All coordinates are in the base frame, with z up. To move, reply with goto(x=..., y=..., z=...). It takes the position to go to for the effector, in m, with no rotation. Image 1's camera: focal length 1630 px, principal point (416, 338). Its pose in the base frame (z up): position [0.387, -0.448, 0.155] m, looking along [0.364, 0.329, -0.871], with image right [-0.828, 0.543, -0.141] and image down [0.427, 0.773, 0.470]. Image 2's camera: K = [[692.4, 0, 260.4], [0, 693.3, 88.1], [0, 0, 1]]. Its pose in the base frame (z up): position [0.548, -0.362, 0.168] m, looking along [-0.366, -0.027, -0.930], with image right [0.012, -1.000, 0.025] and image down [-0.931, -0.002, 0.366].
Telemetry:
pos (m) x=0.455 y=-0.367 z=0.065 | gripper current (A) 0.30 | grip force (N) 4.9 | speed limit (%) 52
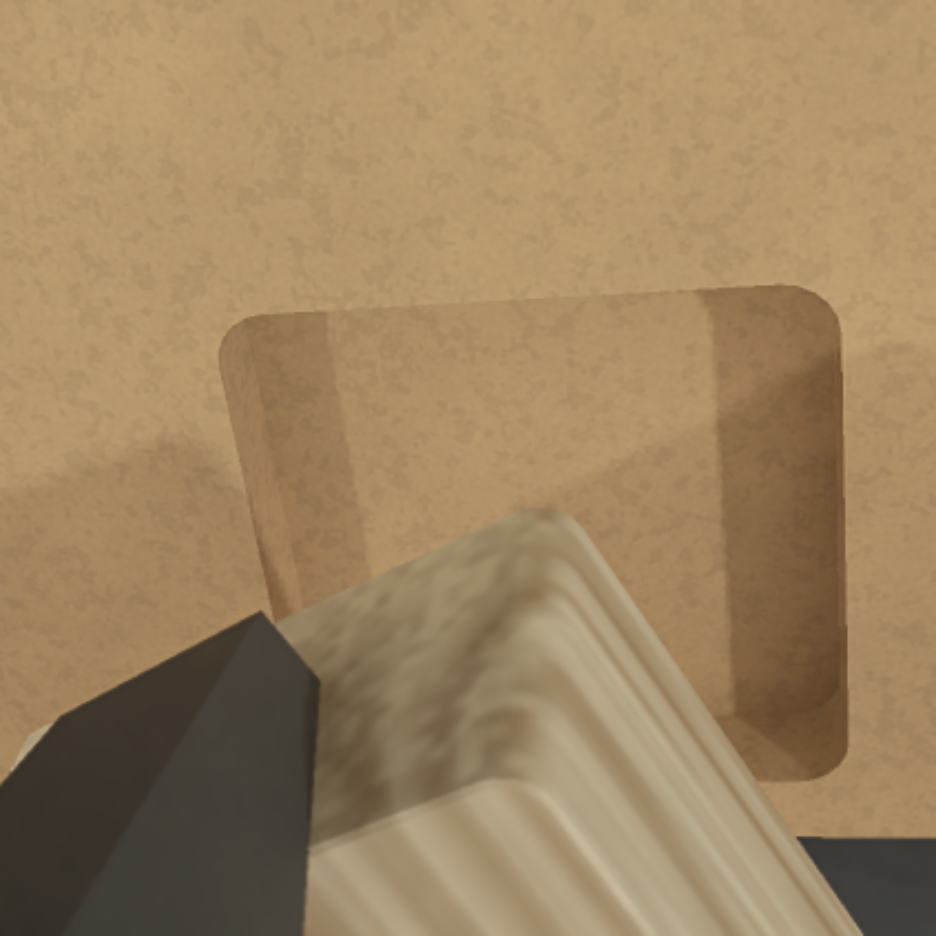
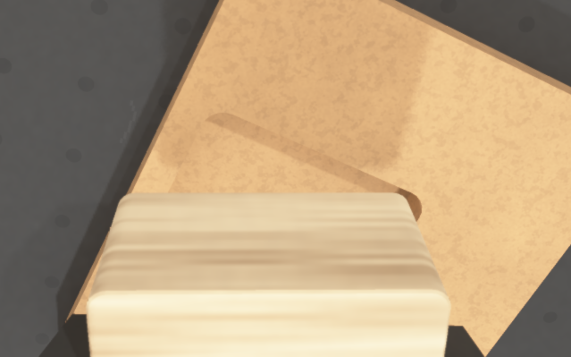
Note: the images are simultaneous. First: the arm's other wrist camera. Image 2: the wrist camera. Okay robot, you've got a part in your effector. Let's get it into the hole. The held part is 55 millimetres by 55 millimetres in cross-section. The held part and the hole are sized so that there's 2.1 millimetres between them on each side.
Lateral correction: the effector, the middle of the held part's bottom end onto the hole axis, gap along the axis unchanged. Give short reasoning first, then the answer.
Now at x=0.455 y=-0.367 z=0.065
Move by x=-0.009 y=-0.003 z=0.000
x: 0.455 - 0.009 = 0.446
y: -0.367 - 0.003 = -0.370
z: 0.065 + 0.000 = 0.065
Answer: goto(x=0.446, y=-0.370, z=0.065)
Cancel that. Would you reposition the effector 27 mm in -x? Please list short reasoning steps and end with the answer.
Now at x=0.455 y=-0.367 z=0.065
Move by x=-0.027 y=0.000 z=0.000
x: 0.455 - 0.027 = 0.428
y: -0.367 + 0.000 = -0.367
z: 0.065 + 0.000 = 0.065
Answer: goto(x=0.428, y=-0.367, z=0.065)
